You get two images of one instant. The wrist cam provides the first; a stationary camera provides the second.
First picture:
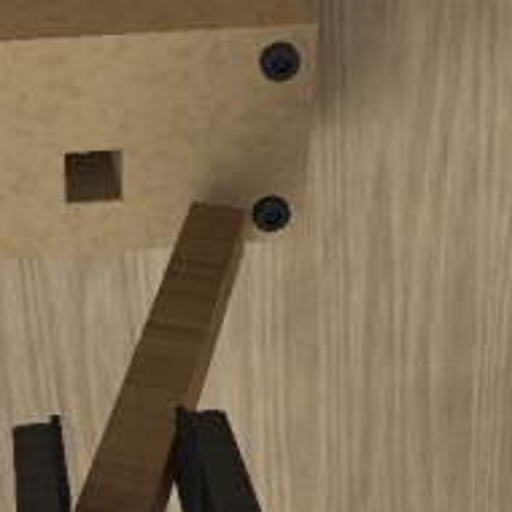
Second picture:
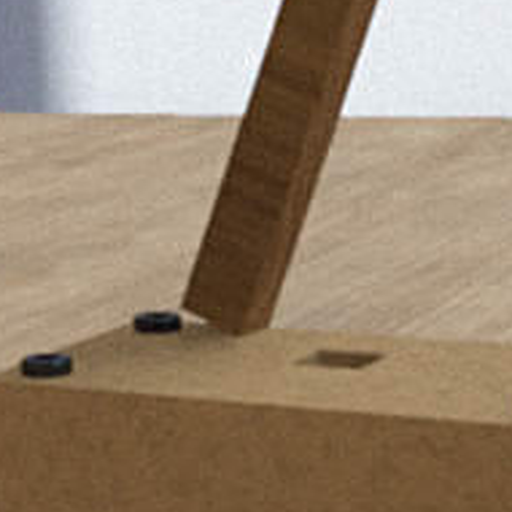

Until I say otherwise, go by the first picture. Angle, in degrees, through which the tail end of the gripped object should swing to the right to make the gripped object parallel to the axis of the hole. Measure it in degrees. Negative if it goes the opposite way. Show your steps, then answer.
Leading end at (217, 227)
50 mm back along its center line: (140, 453)
If it were straight, that would be at (299, 454)
The difference has a component of 152.0 px to the left
At about 8.3 px/mm, that's 152.0 / 8.3 = 18.3 mm
Its tail end leans asin(18.3 / 50) = 21° that way, so its leading end points to the right
Answer: 21
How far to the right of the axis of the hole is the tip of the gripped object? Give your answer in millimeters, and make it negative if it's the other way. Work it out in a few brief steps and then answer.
Leading end at (217, 227), hole at (94, 177)
Gap along the axis ≈ 1.8 mm
Pushed straight in, it lands at (215, 221)
Its miss has a component of 103.9 px to the right
Scale that way ≈ 6.54 px/mm
Offset = 103.9 / 6.54 = 15.9 mm
Answer: 15.9
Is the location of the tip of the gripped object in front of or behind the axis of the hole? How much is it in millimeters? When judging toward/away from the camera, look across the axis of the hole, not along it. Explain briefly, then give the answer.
The first picture: leading end at (217, 227), hole at (94, 177)
The second picture: leading end at (224, 317), hole at (338, 358)
Let g be the gap along the axis, d the offset away from the first picture's camera, and s the offset to the right in the first picture
s ≈ 15.9 mm
In the first picture it looks 11.5 mm out along the axis: 0.52 g + 0.85 d - 0.07 s = 11.5
In the second picture it looks 5.0 mm out along the axis: 0.98 g + 0.2 d + 0.04 s = 5.0
Solving: g = 1.6 mm, d = 13.8 mm
Answer: Behind, 13.8 mm
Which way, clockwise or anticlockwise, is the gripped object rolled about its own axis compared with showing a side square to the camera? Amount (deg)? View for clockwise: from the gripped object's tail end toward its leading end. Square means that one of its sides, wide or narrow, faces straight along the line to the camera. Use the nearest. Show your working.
Across its leading end, its midline runs from (191, 223) to (244, 231)
Square to the camera, that would run from (192, 218) to (243, 236)
So it's rolled about 14° anticlockwise
Answer: Anticlockwise, 14°
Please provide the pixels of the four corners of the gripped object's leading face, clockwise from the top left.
(191, 201), (245, 208), (243, 253), (190, 245)
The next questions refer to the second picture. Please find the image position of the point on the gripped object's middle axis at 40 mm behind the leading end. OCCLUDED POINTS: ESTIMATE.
(328, 4)
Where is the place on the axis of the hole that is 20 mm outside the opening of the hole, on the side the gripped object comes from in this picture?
(330, 180)
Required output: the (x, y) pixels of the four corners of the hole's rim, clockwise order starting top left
(285, 363), (318, 348), (389, 353), (358, 368)
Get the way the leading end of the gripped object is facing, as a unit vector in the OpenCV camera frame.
[-0.29, 0.94, 0.18]
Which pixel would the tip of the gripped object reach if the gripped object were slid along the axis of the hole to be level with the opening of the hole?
(225, 332)
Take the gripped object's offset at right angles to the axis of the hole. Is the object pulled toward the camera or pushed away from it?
pushed
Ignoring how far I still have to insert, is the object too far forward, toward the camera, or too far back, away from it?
It's too far back.
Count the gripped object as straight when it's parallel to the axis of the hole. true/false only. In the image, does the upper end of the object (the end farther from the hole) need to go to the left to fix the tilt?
true
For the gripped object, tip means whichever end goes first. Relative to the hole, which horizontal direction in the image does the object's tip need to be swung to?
Right
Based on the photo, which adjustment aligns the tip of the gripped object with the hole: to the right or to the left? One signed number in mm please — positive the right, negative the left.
12.8
